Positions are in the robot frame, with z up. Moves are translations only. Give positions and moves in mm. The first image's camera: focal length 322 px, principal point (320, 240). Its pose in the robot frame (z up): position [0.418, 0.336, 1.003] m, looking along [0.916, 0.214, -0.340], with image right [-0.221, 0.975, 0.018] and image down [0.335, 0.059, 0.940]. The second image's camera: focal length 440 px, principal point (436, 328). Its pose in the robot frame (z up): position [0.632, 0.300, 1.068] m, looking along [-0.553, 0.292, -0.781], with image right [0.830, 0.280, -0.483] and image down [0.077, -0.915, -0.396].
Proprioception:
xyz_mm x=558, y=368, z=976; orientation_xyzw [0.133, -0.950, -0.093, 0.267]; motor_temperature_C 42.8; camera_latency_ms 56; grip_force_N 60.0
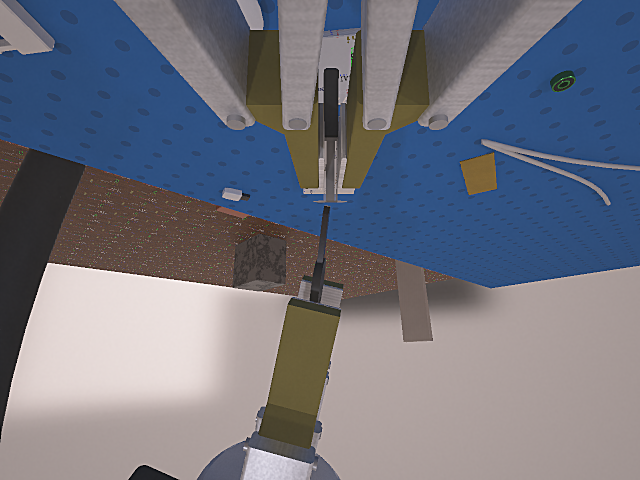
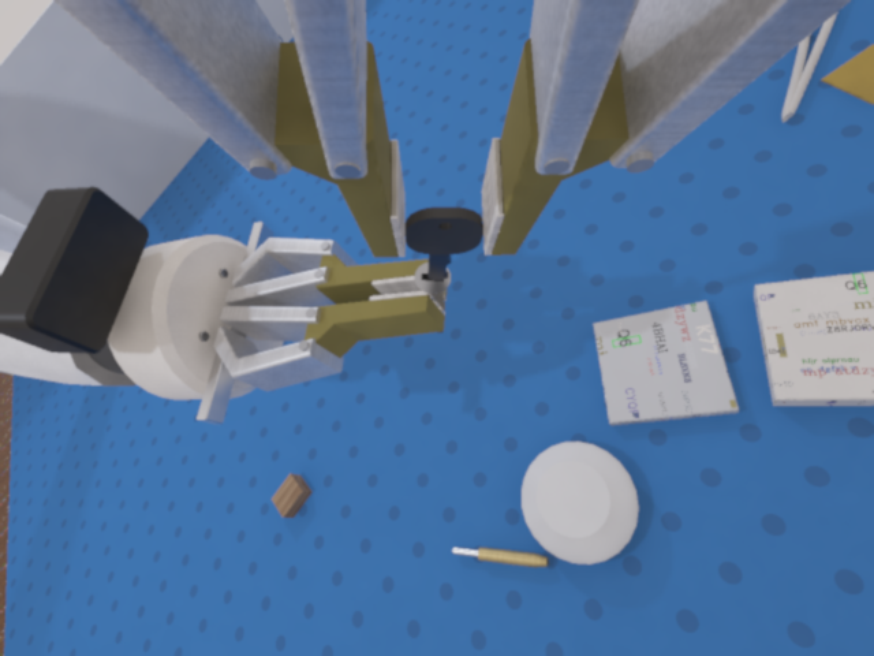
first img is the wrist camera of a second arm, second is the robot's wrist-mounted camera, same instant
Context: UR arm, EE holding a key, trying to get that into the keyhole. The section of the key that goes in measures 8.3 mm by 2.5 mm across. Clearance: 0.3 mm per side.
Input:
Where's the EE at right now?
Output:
x=558, y=368, z=976
